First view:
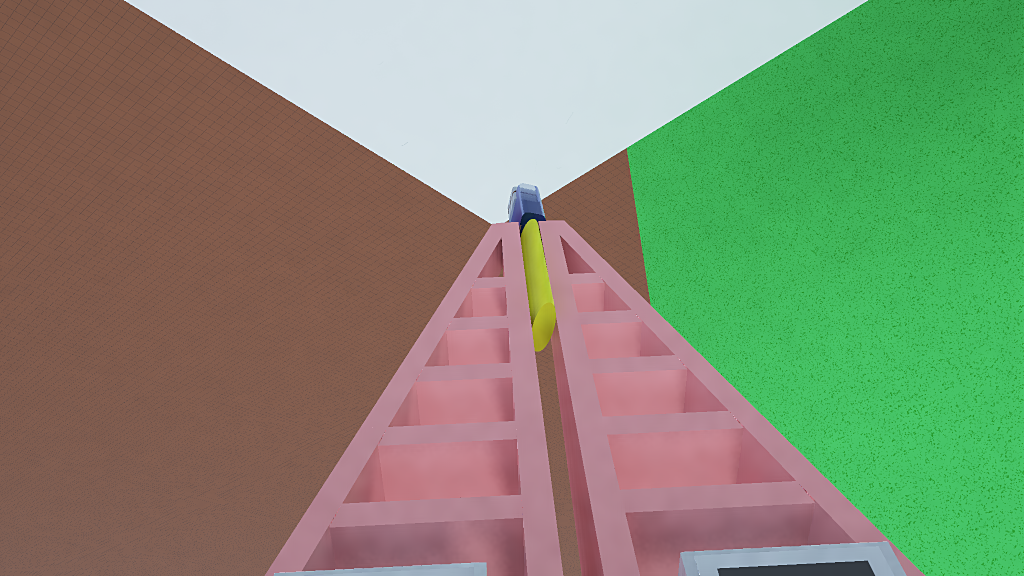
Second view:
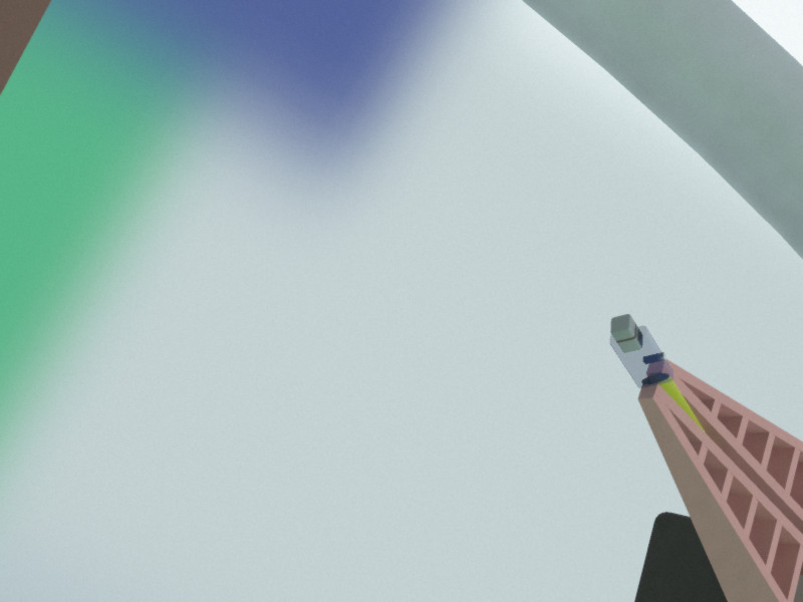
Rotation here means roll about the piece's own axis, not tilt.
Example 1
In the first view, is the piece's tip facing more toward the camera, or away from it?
away
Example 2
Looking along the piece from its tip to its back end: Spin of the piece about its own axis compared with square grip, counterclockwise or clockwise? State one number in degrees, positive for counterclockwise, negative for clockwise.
+15.1
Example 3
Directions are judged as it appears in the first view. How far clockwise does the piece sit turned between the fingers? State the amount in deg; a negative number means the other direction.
+15.1
